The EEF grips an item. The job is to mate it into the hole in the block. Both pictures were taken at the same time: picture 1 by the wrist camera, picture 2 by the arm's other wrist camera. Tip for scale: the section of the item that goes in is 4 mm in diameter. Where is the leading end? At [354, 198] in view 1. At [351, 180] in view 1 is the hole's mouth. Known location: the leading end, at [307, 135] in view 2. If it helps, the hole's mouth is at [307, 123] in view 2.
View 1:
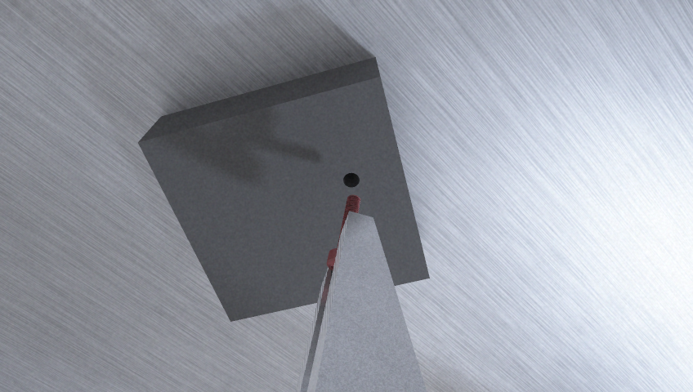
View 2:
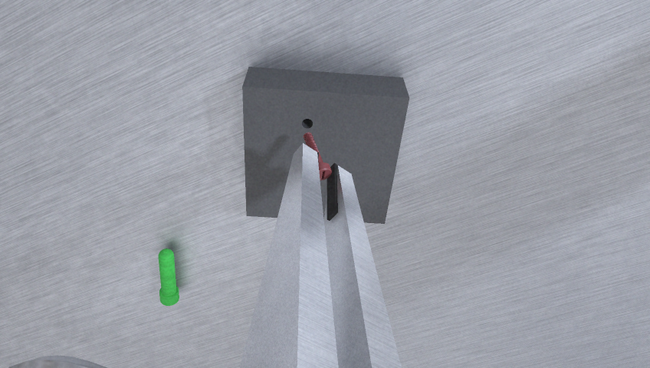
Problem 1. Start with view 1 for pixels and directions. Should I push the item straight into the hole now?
No. Swing the item's back end 11 degrees right and 23 degrees closer to the camera, pivoting on its leading end. Move the item 1 mm left. Then slide it straight in.
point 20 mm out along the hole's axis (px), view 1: [352, 214]
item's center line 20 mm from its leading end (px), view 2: [321, 170]
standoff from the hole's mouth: 11 mm
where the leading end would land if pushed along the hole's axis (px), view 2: [308, 122]
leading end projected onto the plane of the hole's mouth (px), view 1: [353, 180]
